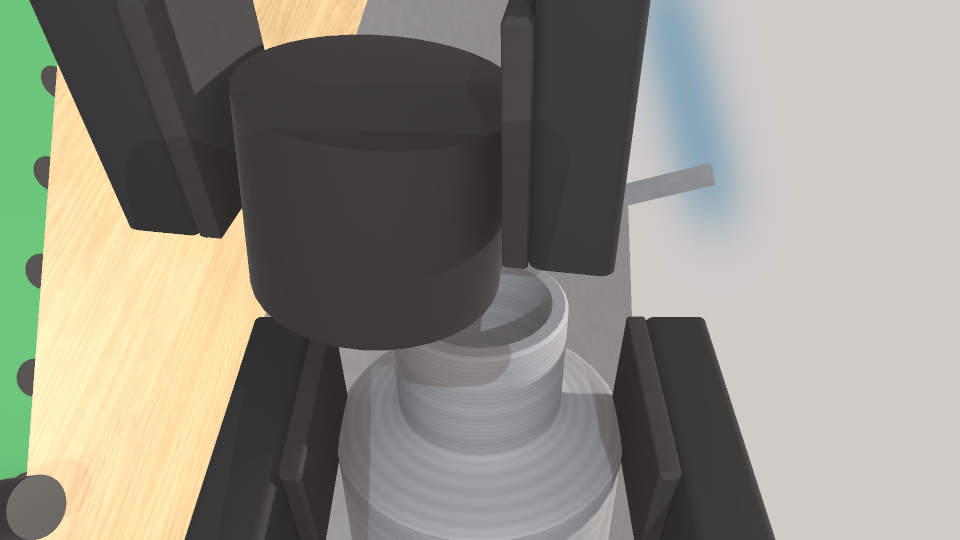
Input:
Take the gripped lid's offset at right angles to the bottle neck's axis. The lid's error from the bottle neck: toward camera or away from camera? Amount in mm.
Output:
Toward camera, 4 mm.
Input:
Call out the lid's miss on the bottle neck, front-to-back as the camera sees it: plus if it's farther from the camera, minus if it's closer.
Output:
-4 mm
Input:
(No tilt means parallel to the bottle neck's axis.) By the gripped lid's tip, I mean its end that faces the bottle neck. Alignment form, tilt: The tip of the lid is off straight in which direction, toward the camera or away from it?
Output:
The tip is off straight by 2° away from the camera.
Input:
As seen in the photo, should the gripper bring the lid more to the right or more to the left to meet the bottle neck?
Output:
It should bring it more to the right.
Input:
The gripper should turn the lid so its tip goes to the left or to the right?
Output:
So the tip goes to the right.
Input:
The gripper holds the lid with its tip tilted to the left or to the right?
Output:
The tip is tilted to the left.
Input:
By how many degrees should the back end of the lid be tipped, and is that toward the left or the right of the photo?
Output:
5°, toward the left.
